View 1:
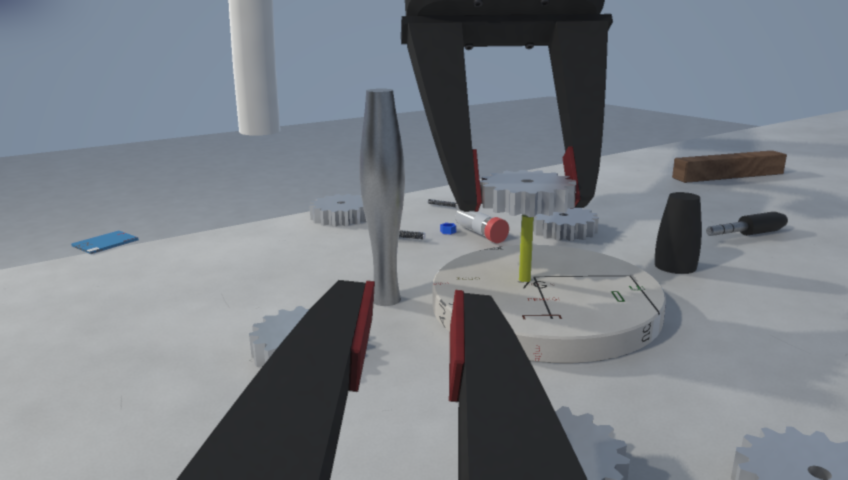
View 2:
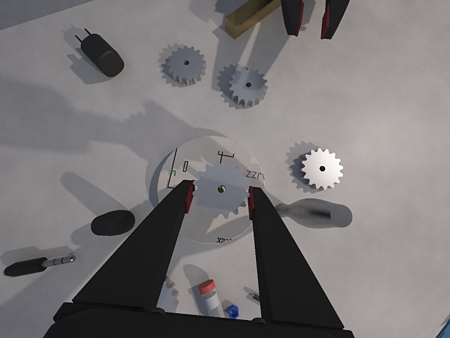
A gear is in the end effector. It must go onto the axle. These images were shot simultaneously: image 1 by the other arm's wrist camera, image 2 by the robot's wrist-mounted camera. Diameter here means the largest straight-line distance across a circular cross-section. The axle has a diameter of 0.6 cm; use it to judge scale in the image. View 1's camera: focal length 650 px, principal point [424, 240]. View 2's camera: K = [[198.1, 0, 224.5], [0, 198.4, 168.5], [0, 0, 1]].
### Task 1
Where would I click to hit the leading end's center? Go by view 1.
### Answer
[526, 202]
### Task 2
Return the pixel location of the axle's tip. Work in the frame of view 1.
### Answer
[527, 215]
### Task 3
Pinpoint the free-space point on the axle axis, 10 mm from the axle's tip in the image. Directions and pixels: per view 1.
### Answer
[528, 195]
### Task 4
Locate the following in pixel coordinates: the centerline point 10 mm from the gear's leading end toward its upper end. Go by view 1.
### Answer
[527, 182]
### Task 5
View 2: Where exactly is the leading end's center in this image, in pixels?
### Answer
[221, 189]
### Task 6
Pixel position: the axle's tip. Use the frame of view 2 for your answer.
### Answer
[220, 190]
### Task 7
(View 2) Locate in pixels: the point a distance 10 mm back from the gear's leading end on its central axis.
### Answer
[221, 188]
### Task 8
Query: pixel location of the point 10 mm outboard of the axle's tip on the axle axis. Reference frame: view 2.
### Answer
[220, 189]
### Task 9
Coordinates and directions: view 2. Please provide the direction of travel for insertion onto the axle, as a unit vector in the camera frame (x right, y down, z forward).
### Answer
[-0.02, 0.18, 0.98]
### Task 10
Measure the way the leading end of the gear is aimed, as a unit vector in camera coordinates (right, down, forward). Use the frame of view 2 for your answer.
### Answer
[-0.03, 0.17, 0.99]
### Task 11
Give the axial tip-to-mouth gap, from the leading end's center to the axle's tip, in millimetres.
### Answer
6.6 mm
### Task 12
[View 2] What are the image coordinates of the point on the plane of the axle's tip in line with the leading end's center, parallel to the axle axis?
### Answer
[221, 190]
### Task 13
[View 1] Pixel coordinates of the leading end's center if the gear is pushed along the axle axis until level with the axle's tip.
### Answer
[525, 215]
